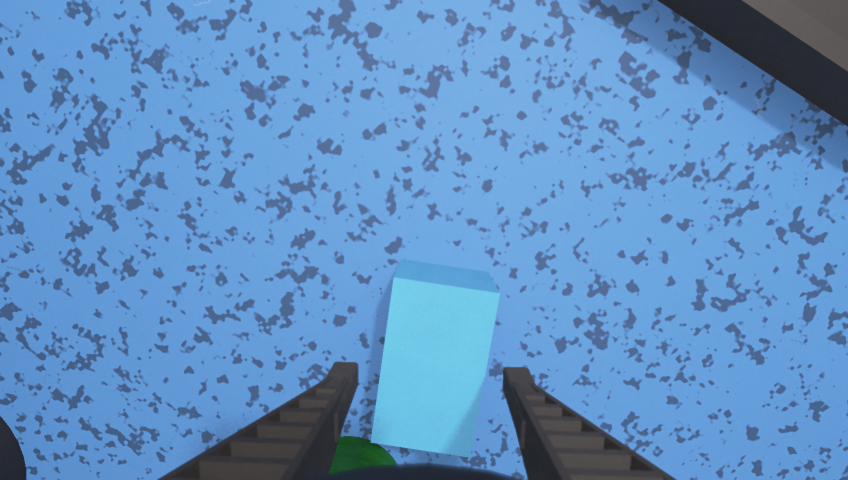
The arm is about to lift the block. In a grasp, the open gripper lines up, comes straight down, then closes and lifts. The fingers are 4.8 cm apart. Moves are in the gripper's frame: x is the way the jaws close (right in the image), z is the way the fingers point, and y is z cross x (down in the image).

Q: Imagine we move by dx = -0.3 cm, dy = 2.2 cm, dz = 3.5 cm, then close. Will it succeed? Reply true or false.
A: true

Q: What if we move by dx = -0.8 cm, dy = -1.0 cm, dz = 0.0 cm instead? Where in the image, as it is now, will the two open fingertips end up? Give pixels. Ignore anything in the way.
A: [335, 345] and [480, 349]

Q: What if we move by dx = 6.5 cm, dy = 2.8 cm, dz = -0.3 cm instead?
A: [551, 464] and [697, 469]
